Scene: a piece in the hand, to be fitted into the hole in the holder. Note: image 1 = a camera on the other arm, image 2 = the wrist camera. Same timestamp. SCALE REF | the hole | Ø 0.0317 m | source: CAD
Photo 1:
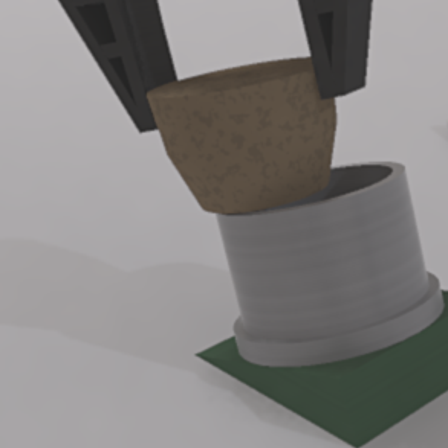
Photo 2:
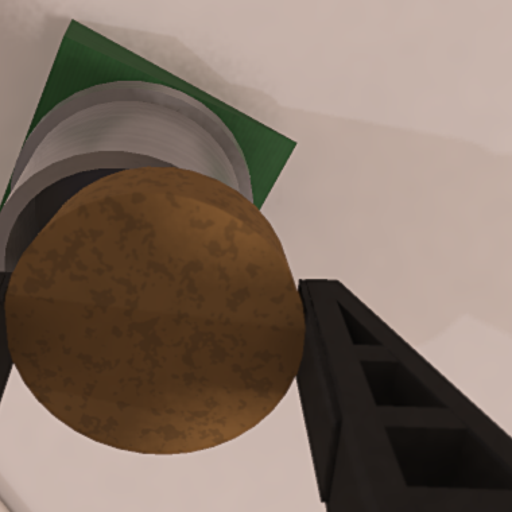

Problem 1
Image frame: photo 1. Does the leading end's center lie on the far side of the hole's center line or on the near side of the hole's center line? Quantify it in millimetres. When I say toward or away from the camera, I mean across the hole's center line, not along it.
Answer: near side, 0.5 mm

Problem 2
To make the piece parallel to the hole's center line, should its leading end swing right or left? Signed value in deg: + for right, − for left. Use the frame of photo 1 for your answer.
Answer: 1

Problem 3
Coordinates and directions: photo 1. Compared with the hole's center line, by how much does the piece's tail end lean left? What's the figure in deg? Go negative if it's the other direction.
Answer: -1
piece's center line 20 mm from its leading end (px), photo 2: (153, 324)
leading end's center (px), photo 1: (265, 193)
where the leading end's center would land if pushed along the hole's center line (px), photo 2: (168, 249)
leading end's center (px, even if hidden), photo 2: (167, 251)
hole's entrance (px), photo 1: (310, 186)
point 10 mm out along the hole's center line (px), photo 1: (298, 135)
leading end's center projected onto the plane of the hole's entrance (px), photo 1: (266, 197)
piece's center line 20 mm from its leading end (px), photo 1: (242, 88)
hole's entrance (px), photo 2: (116, 275)

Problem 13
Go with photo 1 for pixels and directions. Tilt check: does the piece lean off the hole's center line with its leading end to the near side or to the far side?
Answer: far side
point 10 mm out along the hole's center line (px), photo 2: (109, 312)
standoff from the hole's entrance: 0.7 mm
